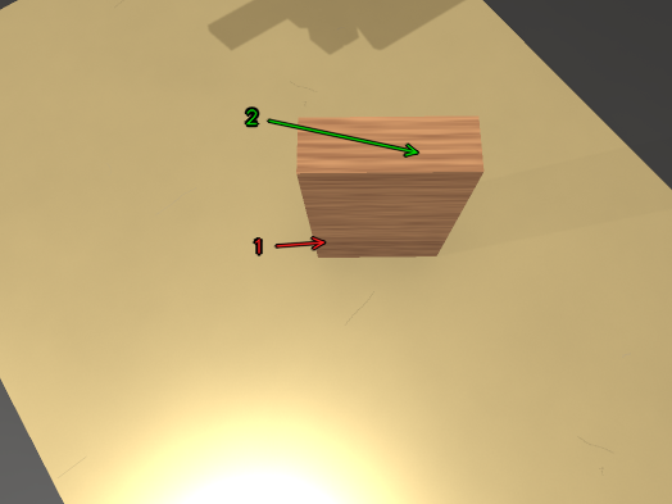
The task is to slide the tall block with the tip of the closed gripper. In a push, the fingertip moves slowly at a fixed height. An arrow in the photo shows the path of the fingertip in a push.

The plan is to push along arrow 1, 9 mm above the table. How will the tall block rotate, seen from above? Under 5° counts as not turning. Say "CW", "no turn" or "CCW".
no turn
